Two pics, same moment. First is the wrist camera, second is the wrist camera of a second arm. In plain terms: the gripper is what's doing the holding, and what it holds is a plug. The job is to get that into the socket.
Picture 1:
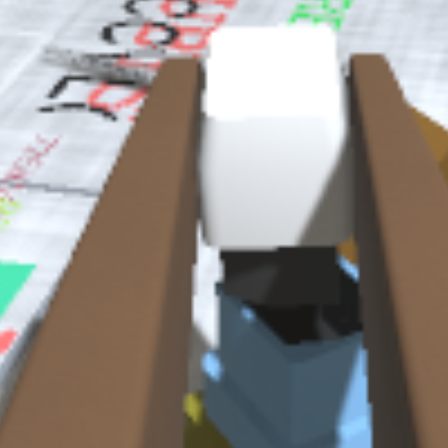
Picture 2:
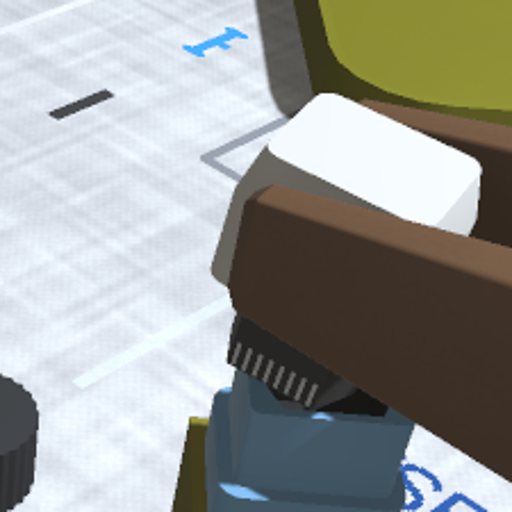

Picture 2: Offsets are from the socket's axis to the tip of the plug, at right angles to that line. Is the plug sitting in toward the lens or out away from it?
in

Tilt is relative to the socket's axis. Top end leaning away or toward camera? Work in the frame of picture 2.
toward

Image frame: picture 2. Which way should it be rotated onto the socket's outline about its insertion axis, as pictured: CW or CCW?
CCW

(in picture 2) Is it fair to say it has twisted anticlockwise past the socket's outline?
No

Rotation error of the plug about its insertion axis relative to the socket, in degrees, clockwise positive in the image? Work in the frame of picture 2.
+30.8

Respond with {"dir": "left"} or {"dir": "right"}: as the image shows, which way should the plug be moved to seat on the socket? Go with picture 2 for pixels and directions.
{"dir": "right"}

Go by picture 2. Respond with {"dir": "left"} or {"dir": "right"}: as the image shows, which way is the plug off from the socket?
{"dir": "left"}

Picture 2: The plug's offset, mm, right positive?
-4.2 mm

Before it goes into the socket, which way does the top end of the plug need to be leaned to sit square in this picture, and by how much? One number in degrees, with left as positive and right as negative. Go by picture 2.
5.2°

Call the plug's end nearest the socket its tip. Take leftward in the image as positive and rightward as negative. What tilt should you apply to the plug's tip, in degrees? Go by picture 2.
-5.2°
